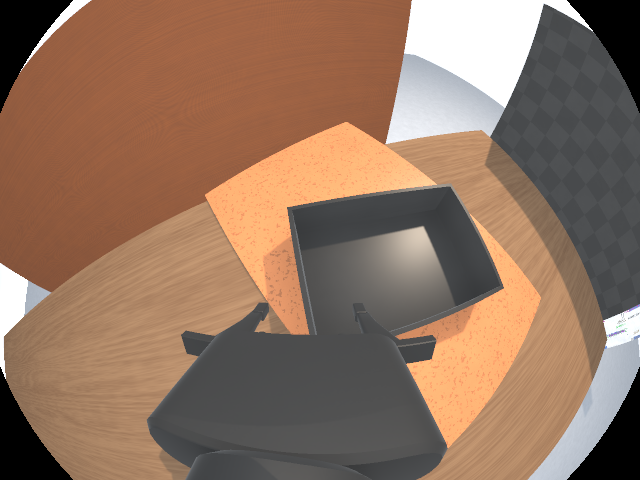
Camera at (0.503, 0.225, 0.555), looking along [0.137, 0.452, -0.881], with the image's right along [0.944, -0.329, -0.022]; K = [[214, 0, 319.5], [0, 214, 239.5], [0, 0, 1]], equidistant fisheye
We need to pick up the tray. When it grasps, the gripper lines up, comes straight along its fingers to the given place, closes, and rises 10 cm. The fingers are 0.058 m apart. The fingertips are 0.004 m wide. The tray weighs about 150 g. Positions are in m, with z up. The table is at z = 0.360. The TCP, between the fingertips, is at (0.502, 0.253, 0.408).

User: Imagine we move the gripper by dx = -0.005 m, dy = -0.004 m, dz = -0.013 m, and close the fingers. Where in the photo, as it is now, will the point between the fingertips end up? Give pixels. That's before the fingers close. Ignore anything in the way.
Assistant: (306, 318)

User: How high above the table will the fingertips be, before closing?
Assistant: 0.036 m

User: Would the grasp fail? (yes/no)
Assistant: no
